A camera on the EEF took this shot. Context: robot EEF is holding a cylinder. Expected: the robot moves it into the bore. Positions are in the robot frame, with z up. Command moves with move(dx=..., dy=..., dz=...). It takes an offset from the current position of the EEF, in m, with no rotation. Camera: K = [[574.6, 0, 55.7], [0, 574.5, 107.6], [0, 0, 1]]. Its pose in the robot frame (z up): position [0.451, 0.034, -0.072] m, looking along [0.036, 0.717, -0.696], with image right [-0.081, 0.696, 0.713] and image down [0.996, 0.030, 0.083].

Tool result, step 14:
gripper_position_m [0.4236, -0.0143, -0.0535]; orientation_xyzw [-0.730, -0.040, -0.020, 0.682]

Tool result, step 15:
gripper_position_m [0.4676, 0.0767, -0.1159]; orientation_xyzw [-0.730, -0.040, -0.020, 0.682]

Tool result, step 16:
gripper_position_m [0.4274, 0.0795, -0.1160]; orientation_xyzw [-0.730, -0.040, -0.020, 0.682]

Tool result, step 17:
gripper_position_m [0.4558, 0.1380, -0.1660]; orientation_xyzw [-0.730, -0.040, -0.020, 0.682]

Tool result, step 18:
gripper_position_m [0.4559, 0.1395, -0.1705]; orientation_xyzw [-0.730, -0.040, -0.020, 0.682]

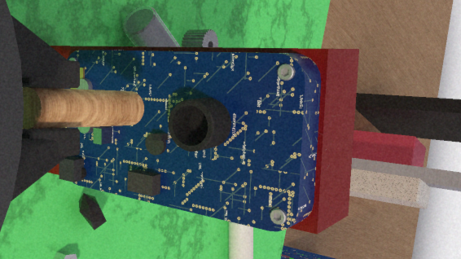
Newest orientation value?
[-0.730, -0.040, -0.020, 0.682]

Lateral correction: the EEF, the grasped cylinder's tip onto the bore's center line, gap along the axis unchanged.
move(dx=0.0068, dy=0.0007, dz=0.0054)
